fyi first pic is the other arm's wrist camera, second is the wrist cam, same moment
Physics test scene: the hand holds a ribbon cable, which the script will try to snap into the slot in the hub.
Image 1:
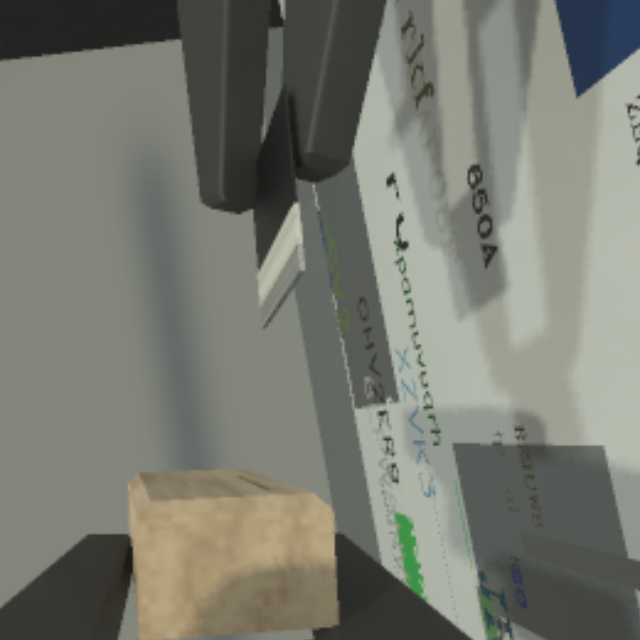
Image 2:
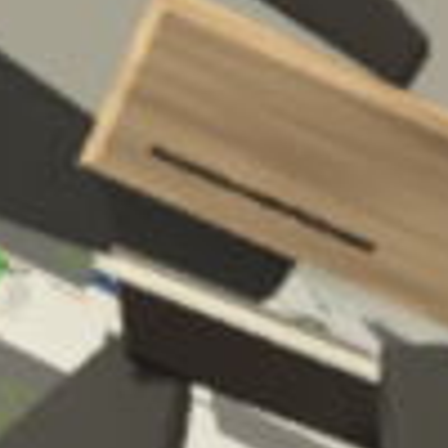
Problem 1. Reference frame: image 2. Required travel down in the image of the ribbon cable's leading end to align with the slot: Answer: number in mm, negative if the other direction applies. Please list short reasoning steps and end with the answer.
Leading end at [241, 301], slot at [263, 200]
Gap along the axis ≈ 27.5 mm
Pushed straight in, it lands at [241, 238]
Its miss has a component of 38.1 px down in the image
Scale that way ≈ 7.96 px/mm
Offset = 38.1 / 7.96 = 4.8 mm
So: -4.8
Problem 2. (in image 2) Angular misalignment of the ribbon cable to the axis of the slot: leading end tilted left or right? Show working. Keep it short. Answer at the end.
Leading end at [241, 301]
20 mm back along its center line: [271, 376]
If it were straight, that would be at [241, 365]
The difference has a component of 30.1 px right
At about 11.15 px/mm, that's 30.1 / 11.15 = 2.7 mm
Its rear end leans asin(2.7 / 20) = 8° that way, so its leading end points left
So: Left
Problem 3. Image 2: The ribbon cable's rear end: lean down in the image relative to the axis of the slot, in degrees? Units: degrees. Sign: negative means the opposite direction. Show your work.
Leading end at [241, 301]
20 mm back along its center line: [271, 376]
If it were straight, that would be at [241, 365]
The difference has a component of 12.5 px down in the image
At about 10.93 px/mm, that's 12.5 / 10.93 = 1.1 mm
Its rear end leans asin(1.1 / 20) = 3° that way, so its leading end points up in the image
So: +3
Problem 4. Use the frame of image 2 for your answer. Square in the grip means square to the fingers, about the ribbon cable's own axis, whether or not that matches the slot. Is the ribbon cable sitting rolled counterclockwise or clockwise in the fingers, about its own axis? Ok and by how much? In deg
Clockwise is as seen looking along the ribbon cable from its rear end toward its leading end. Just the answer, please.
Clockwise, 24 deg
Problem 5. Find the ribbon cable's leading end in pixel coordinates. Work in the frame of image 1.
[281, 302]
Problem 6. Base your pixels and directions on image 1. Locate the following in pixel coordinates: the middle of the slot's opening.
[254, 481]
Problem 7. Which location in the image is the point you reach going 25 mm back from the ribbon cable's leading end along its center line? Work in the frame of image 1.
[268, 158]
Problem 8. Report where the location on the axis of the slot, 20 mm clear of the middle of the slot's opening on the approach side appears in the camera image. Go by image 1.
[248, 351]
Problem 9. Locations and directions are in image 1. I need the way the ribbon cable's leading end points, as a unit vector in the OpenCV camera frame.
[0.06, 0.97, -0.24]
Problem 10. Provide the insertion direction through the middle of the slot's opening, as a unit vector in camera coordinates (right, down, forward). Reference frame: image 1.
[0.04, 0.99, -0.10]
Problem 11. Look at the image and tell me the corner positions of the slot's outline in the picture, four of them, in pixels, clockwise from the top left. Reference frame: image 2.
[153, 145], [376, 245], [371, 255], [149, 155]
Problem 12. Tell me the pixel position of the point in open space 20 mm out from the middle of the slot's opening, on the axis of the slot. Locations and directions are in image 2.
[265, 239]
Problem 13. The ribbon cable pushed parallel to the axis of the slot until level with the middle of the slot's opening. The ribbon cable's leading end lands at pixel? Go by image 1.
[290, 480]
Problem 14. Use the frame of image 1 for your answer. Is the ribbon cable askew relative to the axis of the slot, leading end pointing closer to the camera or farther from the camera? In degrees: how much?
Closer, 8 deg
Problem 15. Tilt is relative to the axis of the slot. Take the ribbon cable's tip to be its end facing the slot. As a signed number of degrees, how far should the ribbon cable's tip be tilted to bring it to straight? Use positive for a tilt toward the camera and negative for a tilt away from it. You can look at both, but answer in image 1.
-8°
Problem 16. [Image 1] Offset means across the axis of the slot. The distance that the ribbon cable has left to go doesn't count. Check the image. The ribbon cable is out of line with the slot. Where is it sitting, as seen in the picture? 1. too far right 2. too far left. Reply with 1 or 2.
1
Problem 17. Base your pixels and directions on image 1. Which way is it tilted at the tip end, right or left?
right
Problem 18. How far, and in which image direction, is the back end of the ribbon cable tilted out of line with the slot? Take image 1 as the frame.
2° to the left
